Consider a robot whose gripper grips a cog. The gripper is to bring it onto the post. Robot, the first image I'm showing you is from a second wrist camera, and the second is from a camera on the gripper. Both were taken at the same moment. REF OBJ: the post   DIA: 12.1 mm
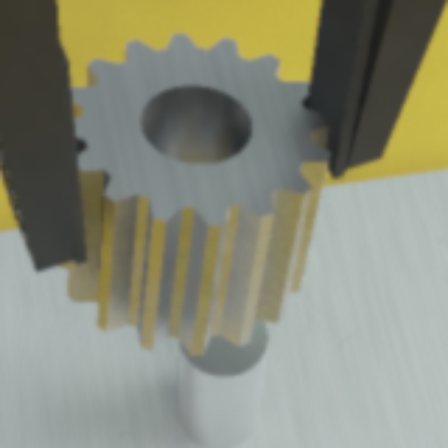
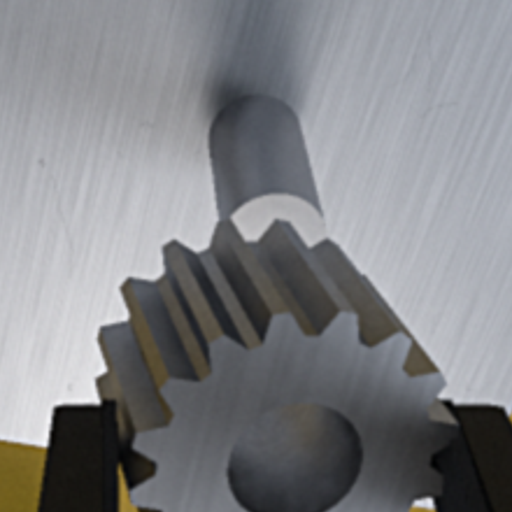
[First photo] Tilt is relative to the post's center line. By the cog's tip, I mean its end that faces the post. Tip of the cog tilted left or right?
Left
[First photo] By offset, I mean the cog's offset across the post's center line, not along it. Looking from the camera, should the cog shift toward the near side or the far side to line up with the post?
Far side
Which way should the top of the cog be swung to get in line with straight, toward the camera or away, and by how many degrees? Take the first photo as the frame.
Toward the camera, 11.7°
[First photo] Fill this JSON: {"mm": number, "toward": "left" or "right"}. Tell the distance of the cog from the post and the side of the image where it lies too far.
{"mm": 5.9, "toward": "left"}
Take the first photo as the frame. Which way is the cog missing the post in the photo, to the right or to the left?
It's missing it to the left.
